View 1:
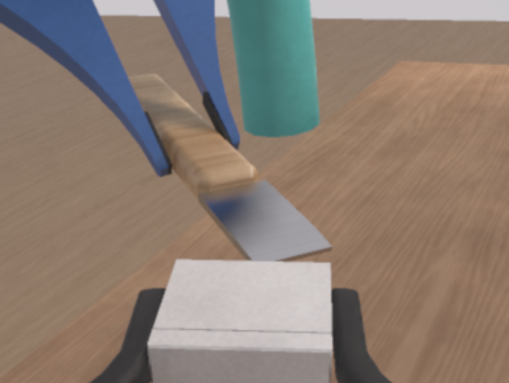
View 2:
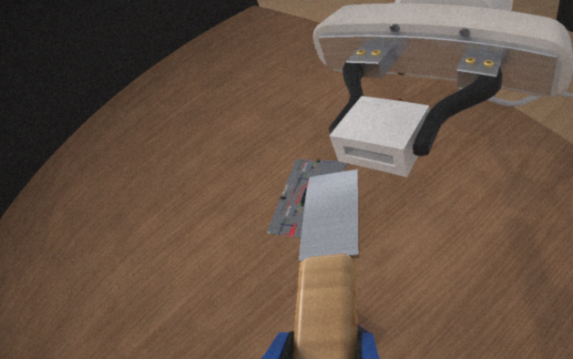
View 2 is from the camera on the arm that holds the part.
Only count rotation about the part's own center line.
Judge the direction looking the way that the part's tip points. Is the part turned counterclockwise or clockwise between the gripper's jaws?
counterclockwise
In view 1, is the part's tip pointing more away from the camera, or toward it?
toward
